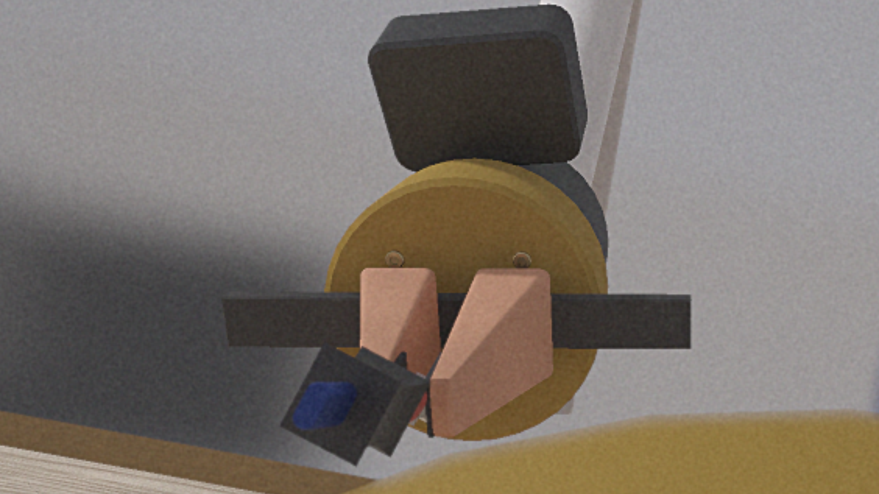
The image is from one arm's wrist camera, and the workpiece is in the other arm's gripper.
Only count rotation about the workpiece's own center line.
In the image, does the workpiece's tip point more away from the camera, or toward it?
Toward
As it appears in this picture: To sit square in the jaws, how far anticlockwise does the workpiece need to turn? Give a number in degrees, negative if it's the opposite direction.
27.4
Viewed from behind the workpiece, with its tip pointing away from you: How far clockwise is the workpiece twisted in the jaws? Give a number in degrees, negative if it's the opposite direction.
-27.4
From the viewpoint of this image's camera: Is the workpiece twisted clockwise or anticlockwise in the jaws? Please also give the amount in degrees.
Clockwise, 27.4°
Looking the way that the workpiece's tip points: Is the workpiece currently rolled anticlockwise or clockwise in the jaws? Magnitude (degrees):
Anticlockwise, 27.4°
